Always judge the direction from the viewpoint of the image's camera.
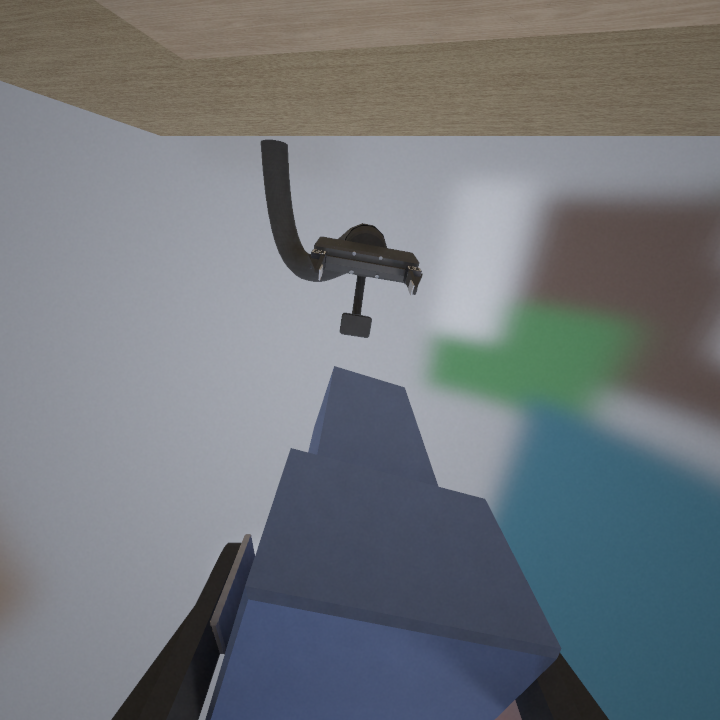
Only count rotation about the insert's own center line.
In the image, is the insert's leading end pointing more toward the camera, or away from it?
Away
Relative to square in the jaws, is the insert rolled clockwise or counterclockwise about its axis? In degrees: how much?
Clockwise, 19 deg
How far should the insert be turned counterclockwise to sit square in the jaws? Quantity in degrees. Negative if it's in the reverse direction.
19
